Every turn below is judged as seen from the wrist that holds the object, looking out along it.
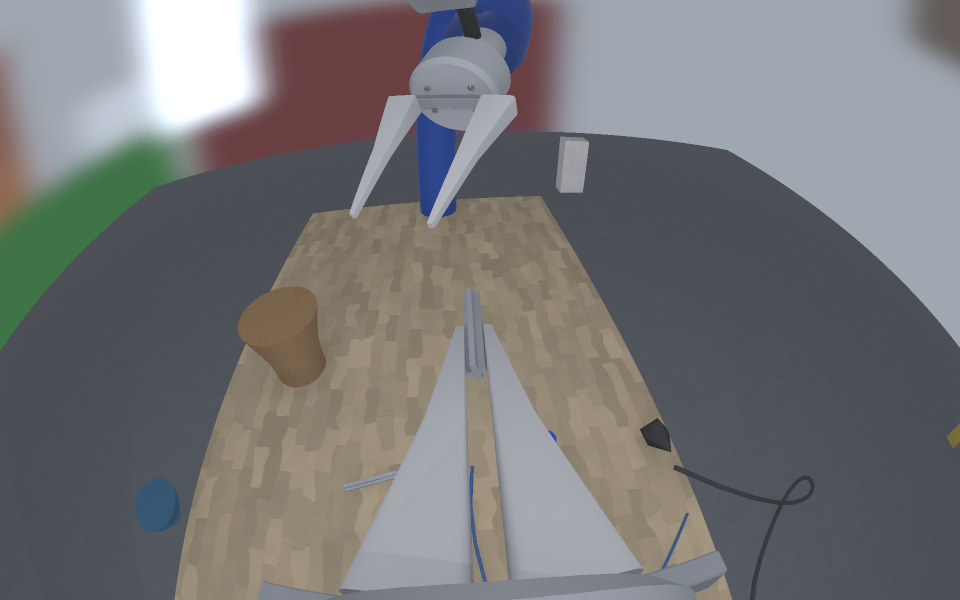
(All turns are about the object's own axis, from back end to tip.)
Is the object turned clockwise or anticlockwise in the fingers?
Anticlockwise

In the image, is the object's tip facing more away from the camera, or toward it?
Away

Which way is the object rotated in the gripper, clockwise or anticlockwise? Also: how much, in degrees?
Anticlockwise, 18.9 degrees
